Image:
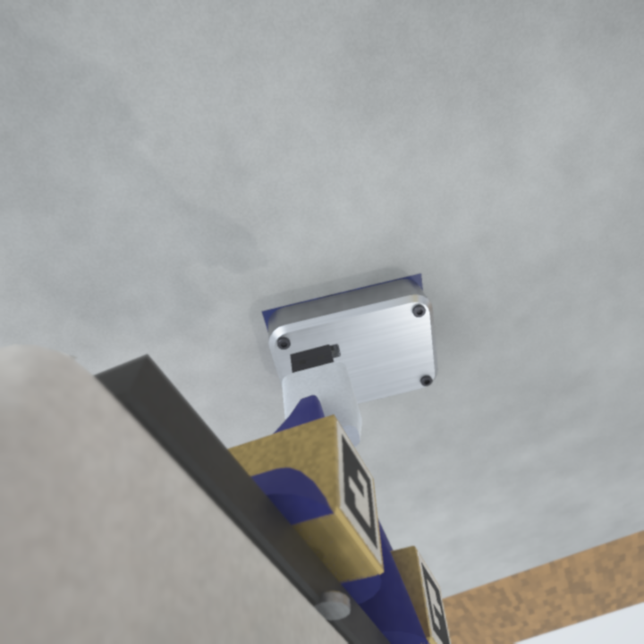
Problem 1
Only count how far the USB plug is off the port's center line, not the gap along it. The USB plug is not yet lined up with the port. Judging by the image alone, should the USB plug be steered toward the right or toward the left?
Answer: Toward the right
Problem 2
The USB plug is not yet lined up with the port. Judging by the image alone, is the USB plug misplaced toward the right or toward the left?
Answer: Toward the left
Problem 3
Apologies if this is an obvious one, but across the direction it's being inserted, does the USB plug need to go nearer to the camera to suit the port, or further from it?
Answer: further
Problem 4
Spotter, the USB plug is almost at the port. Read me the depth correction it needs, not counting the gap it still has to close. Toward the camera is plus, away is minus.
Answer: -15.5 mm
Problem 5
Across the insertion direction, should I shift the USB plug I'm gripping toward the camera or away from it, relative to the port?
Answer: I should shift it away from the camera.
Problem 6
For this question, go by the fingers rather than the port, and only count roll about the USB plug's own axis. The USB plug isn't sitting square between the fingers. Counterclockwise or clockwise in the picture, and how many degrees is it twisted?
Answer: Clockwise, 12°
